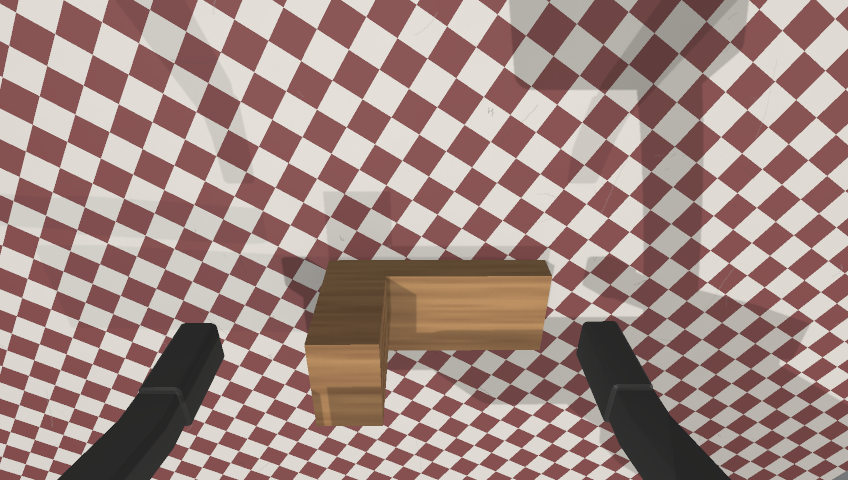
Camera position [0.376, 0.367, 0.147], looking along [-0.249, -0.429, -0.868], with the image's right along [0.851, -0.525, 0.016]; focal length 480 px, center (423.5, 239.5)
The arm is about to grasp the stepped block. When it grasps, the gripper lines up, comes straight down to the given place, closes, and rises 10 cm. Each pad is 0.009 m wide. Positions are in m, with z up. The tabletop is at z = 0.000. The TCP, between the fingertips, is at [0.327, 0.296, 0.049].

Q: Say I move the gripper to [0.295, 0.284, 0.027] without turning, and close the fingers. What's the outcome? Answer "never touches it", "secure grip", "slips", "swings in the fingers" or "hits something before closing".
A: secure grip

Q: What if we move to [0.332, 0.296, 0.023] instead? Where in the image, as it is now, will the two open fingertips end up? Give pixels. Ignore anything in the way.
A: [263, 275] and [569, 274]

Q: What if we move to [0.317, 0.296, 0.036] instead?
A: [211, 324] and [535, 323]
